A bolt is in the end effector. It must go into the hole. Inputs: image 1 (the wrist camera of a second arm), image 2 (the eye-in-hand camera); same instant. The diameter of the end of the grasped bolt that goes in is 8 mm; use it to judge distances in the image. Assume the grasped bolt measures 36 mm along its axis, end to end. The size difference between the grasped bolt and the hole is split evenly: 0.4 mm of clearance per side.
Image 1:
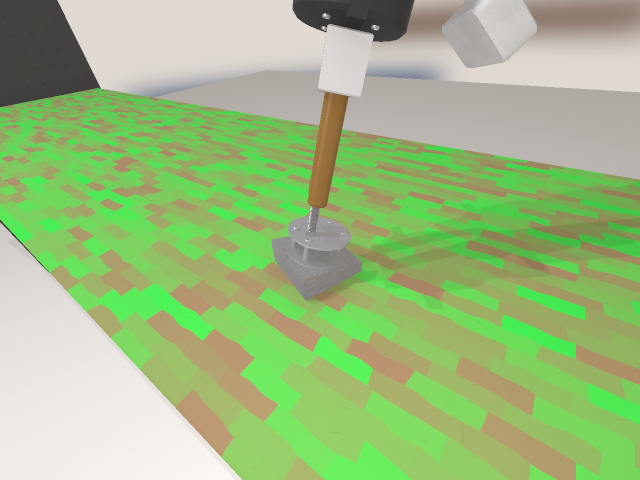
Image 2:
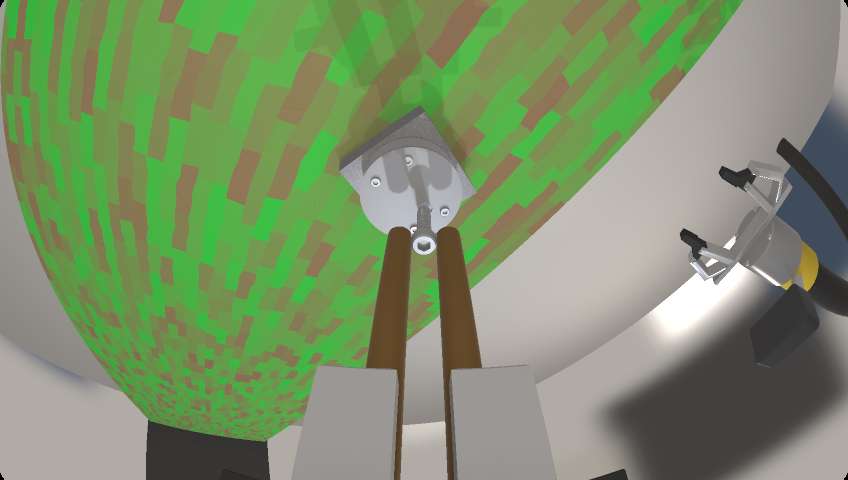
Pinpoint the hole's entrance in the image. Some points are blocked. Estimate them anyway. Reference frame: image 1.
[310, 234]
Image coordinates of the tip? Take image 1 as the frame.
[311, 231]
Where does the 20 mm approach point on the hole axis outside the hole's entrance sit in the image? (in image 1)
[313, 214]
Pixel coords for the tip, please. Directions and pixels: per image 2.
[424, 211]
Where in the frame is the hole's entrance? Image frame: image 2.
[424, 208]
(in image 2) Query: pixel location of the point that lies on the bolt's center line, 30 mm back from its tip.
[424, 239]
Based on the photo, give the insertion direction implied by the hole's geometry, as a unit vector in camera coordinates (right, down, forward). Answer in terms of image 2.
[-0.08, -0.57, 0.82]
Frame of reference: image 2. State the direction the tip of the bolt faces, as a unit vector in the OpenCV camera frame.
[0.00, -0.55, 0.83]
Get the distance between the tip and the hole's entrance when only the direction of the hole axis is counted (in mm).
2.9 mm
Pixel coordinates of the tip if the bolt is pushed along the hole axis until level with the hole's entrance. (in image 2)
[423, 208]
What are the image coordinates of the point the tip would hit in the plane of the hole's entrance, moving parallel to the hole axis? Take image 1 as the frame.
[310, 233]
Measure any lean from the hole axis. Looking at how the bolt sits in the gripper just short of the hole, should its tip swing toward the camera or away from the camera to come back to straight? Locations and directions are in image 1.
Its tip should swing 5° away from the camera.
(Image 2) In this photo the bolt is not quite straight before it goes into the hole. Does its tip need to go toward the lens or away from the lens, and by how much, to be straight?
Toward the lens, 2°
